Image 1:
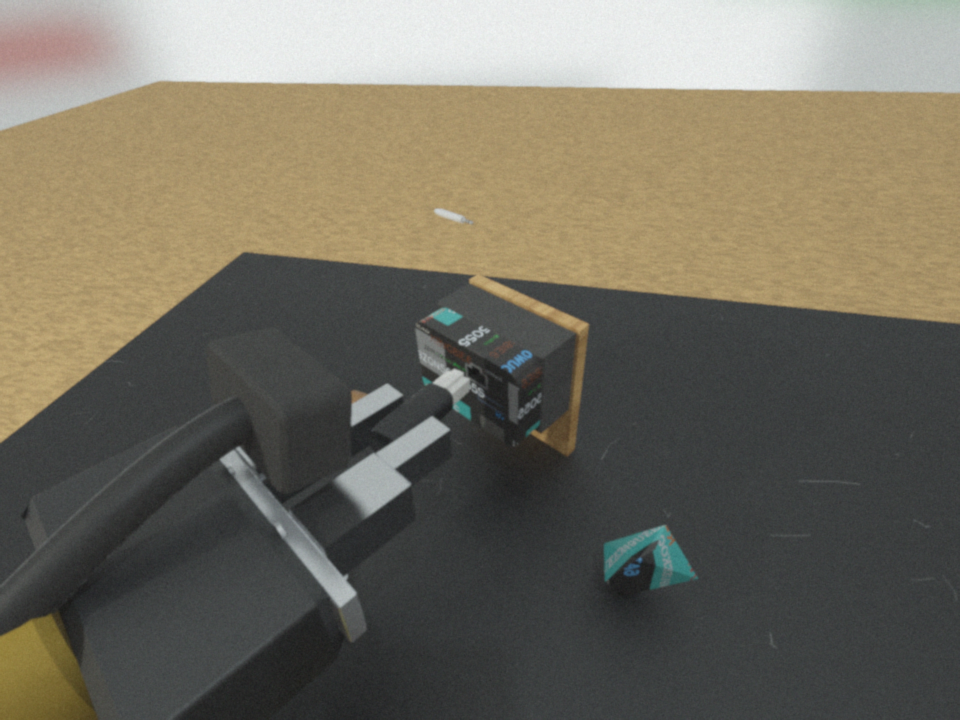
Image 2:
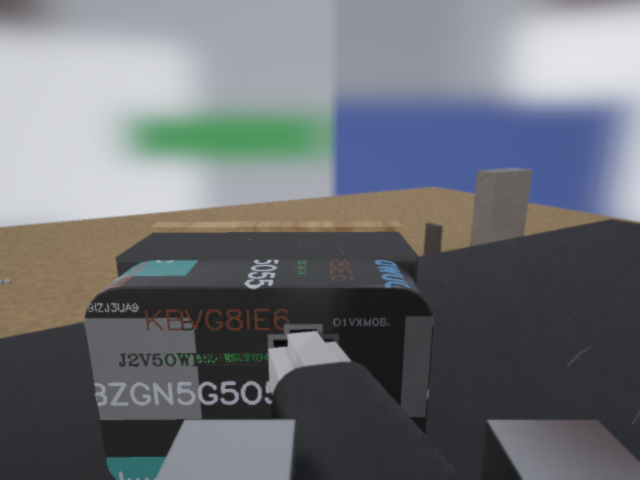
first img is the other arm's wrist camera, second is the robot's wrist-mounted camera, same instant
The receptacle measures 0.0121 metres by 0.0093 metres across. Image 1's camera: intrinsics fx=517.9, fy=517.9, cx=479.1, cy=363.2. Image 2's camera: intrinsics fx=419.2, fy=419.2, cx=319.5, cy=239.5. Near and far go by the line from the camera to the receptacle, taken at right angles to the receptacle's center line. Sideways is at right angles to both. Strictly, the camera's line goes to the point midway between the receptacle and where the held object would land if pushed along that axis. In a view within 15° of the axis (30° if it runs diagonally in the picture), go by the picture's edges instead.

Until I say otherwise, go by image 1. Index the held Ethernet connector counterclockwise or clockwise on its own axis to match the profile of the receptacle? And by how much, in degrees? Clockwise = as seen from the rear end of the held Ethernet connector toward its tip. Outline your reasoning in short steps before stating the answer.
Across its tip, its midline runs from (448, 376) to (469, 384)
Matched to the receptacle, that would run from (448, 376) to (469, 384)
So it's rolled about 0°
Answer: 0 degrees
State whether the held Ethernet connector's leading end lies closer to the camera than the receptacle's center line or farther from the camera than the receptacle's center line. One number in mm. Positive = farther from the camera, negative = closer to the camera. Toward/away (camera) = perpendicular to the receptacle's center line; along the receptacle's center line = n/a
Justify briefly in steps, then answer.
Image 1: tip at (458, 380), receptacle at (476, 376)
Image 2: tip at (302, 363), receptacle at (303, 355)
Let g be the gap along the axis, d the offset away from image 1's camera, and s the offset downward in image 1
s ≈ -3.2 mm
In image 1 it looks 7.6 mm out along the axis: 0.85 g + 0.52 d = 7.6
In image 2 it looks -0.1 mm across the axis (right is positive): -0.61 d + 0.79 s = -0.1
Solving: g = 11.4 mm, d = -4.0 mm
Answer: -4.0
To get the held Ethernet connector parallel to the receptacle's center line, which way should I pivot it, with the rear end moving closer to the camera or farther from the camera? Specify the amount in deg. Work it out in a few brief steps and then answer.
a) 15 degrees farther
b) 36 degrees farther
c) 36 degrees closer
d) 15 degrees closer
If it were straight, the held Ethernet connector would be seen about 60° from end-on
It's seen about 45° from end-on
Its rear end leans 60 - 45 = 15° closer to the camera, so its tip points farther from the camera
Answer: a
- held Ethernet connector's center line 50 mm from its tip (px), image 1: (388, 441)
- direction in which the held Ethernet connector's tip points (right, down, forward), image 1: [0.51, -0.44, 0.74]
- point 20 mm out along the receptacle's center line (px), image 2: (300, 422)
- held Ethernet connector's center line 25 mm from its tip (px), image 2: (345, 446)
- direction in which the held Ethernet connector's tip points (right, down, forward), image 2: [-0.24, -0.10, 0.97]
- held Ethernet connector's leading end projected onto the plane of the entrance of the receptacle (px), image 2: (304, 331)
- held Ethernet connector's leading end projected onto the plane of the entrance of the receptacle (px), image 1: (476, 368)
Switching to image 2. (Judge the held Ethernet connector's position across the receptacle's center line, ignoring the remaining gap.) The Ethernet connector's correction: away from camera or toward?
Away from the camera.
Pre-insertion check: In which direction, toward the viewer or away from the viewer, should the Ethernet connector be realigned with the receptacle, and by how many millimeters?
Away from the viewer, 5.1 mm
